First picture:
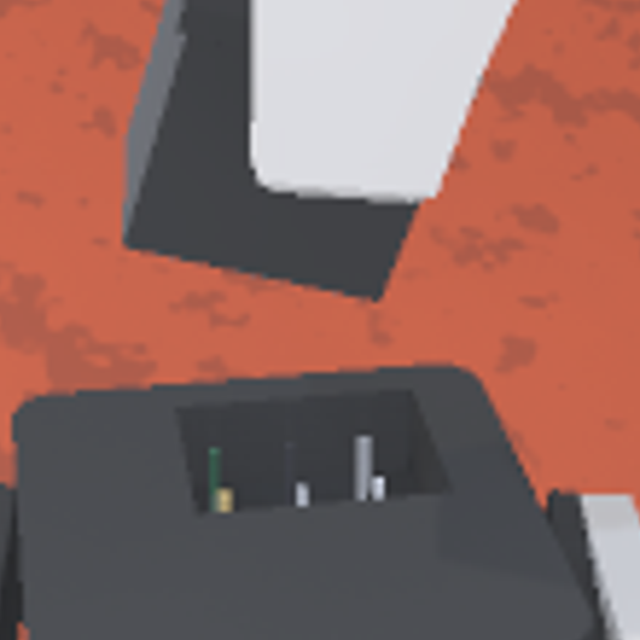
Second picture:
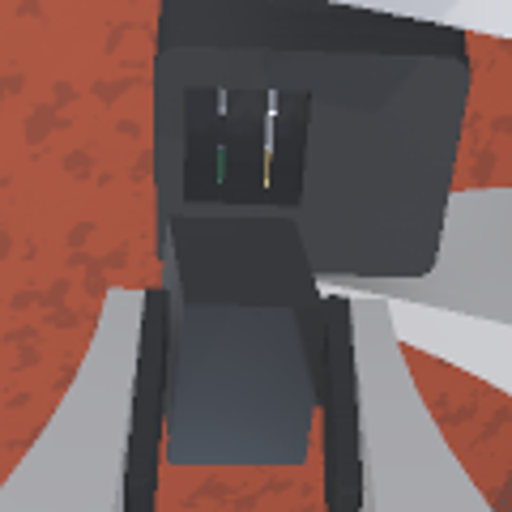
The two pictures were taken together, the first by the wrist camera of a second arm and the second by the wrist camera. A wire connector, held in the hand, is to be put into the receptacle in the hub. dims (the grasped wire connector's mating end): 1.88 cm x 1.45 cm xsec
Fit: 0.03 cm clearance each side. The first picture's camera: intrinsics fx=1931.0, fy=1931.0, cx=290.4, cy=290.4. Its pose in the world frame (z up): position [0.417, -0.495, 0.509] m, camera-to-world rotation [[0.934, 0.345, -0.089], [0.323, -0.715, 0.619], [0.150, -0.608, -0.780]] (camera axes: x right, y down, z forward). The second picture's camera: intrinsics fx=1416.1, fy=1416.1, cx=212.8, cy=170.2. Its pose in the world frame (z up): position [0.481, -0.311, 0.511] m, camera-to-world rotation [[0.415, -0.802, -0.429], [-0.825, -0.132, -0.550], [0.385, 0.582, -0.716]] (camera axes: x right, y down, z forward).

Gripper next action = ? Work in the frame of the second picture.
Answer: Swing the wire connector's rear end 9° to the left and 15° away from the viewer, pivoting on its leading end. Turn it 5° anticlockwise, as seen from its rear end. Shift the wire connector 0.0021 m to the right and 0.0044 m toward the viewer. Then push it straight in.

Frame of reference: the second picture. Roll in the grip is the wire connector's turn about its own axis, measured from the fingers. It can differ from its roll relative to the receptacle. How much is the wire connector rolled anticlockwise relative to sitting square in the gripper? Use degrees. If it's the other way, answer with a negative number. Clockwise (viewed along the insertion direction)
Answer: -4

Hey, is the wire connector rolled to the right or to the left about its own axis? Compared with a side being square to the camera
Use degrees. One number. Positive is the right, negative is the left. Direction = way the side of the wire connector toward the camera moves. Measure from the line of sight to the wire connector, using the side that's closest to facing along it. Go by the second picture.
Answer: 17
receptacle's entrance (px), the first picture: x=309, y=448
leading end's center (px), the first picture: x=248, y=220
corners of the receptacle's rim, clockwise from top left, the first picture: x=174, y=407, x=411, y=388, x=454, y=491, x=196, y=514
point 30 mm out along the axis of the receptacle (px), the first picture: x=314, y=87
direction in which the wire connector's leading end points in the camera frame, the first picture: [-0.29, 0.79, 0.55]
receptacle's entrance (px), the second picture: x=245, y=149
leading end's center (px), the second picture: x=223, y=286
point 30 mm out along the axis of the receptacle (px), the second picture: x=239, y=336
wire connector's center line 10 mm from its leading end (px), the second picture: x=234, y=335
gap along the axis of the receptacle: 0.0189 m
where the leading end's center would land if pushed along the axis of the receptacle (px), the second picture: x=227, y=174
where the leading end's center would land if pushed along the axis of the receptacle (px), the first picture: x=249, y=438
